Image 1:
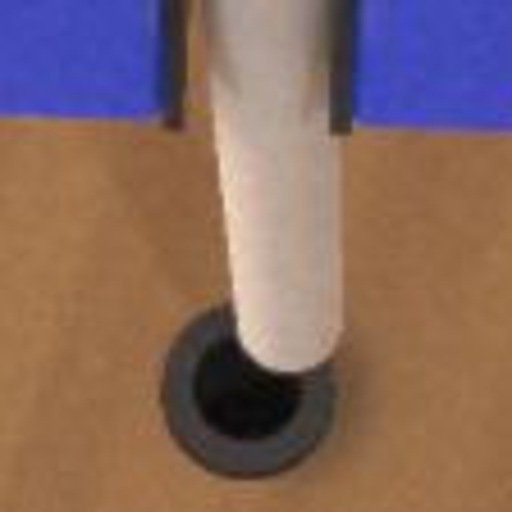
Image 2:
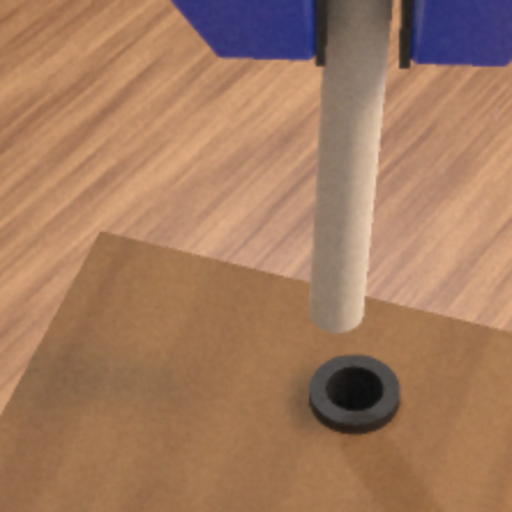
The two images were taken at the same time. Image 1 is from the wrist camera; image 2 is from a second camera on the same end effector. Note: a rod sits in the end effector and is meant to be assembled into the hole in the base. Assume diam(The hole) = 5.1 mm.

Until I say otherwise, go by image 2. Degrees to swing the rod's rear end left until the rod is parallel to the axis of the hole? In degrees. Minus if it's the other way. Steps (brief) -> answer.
Leading end at [335, 311]
30 mm back along its center line: [358, 14]
If it were straight, that would be at [339, 6]
The difference has a component of 19.0 px right
At about 14.78 px/mm, that's 19.0 / 14.78 = 1.3 mm
Its rear end leans asin(1.3 / 30) = 2° that way, so its leading end points left
Answer: 2
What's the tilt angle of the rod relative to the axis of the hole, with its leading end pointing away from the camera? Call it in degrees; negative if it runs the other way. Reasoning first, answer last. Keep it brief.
Leading end at [335, 311]
30 mm back along its center line: [358, 14]
If it were straight, that would be at [339, 6]
The difference has a component of 6.9 px towards the camera
At about 9.71 px/mm, that's 6.9 / 9.71 = 0.7 mm
Its rear end leans asin(0.7 / 30) = 1° that way, so its leading end points away from the camera
Answer: 1
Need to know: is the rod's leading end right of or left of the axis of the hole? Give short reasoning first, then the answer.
Leading end at [335, 311], hole at [354, 388]
Gap along the axis ≈ 9.7 mm
Pushed straight in, it lands at [334, 388]
Its miss has a component of 19.9 px left
Scale that way ≈ 11.46 px/mm
Offset = 19.9 / 11.46 = 1.7 mm
Answer: left
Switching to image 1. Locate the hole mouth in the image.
[248, 386]
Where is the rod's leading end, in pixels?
[290, 320]
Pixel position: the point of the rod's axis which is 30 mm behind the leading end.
[270, 28]
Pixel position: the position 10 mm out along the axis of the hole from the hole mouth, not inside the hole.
[249, 318]
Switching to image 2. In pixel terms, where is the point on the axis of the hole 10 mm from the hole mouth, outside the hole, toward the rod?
[356, 309]
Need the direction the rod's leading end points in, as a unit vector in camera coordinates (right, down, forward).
[-0.07, 0.50, 0.87]
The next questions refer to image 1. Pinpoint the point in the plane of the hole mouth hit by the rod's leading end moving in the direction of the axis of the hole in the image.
[286, 385]
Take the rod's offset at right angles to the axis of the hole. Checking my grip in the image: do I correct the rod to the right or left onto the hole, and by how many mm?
Left, 1.7 mm
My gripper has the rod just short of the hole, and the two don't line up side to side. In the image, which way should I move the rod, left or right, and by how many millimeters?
Left, 1.7 mm
